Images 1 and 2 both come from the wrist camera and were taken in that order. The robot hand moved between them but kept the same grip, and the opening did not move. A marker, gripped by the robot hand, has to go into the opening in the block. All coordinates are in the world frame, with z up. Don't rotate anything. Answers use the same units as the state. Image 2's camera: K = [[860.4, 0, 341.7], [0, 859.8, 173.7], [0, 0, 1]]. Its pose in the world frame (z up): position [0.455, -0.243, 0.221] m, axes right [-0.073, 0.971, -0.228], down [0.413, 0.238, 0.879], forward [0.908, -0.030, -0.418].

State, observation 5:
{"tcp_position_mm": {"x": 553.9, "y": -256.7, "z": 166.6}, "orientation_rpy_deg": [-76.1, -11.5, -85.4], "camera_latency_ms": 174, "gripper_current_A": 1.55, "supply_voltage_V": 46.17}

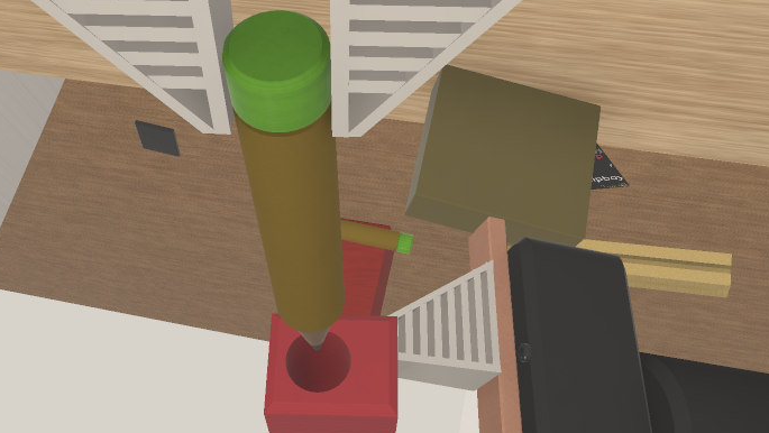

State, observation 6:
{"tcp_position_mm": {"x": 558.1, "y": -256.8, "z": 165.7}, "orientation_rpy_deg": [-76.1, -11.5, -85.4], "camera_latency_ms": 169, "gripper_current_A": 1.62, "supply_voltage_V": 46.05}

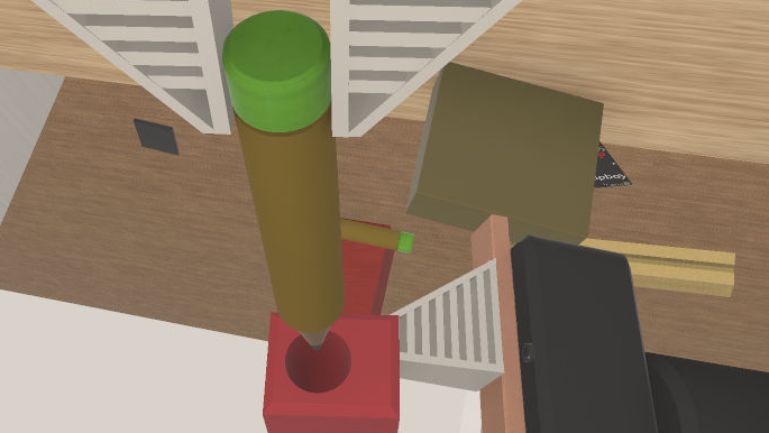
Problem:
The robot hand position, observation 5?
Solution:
{"x": 553.9, "y": -256.7, "z": 166.6}
